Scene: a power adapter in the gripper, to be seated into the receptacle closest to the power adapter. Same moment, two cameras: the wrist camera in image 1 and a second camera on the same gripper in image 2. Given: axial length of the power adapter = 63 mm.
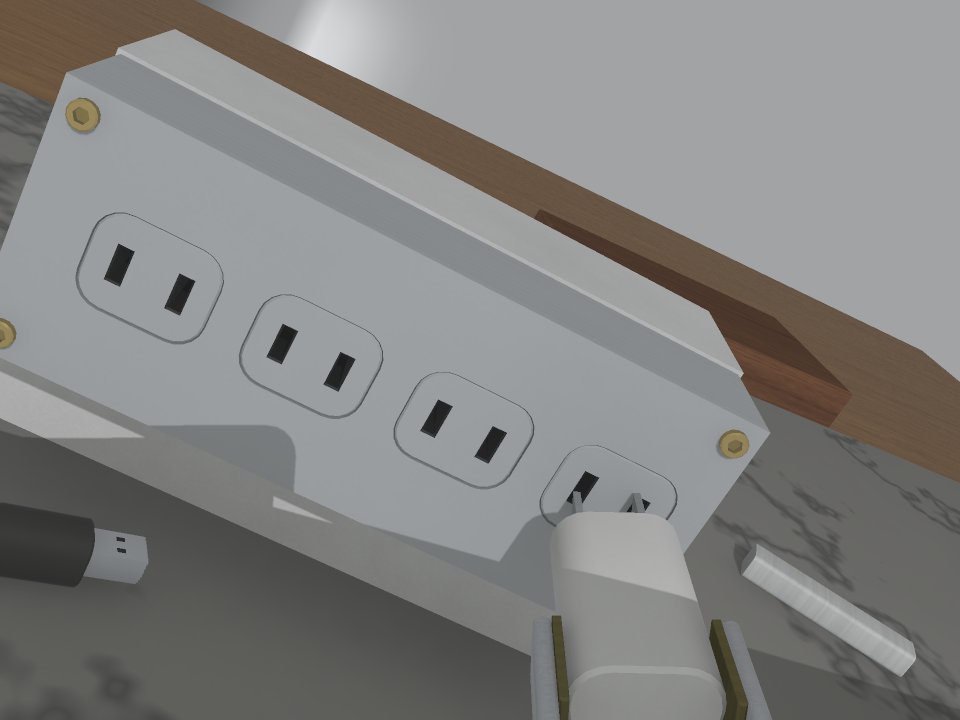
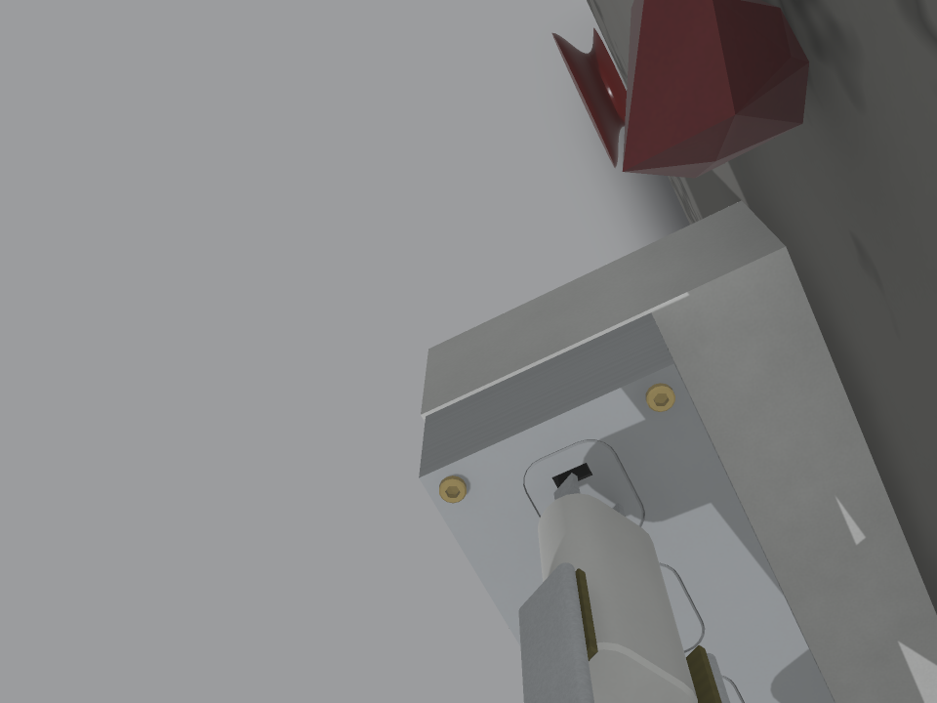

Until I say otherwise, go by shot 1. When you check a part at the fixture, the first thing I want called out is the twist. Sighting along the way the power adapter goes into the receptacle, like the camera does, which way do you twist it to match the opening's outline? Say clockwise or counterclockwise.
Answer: clockwise
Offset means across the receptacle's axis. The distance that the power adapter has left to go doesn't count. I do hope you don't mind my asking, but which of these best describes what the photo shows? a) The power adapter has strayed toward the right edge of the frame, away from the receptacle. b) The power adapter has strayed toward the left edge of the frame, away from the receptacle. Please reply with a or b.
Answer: b
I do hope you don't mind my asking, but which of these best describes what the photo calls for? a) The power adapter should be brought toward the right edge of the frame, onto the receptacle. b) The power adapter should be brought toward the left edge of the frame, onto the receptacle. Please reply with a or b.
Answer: a
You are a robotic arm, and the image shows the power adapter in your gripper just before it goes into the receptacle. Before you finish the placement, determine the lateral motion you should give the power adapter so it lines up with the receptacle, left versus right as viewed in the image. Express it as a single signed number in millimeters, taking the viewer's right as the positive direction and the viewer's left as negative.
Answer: +1 mm
